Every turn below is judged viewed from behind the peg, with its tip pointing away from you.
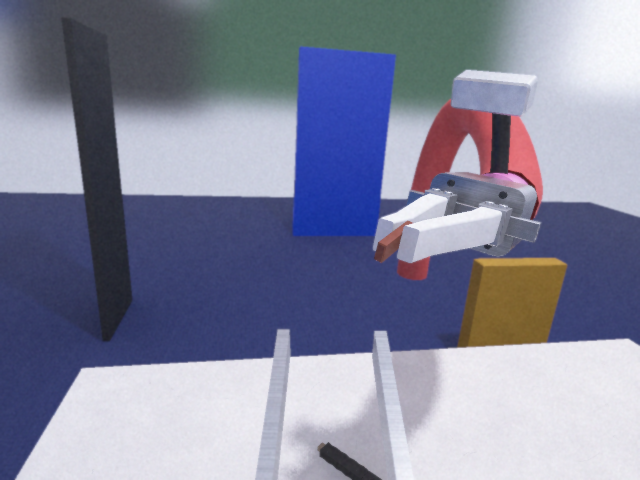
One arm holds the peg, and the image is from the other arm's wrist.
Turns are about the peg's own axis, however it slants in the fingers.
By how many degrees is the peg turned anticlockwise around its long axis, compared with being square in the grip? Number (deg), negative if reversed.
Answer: 7
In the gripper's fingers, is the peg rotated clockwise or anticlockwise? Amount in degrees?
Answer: 7° anticlockwise
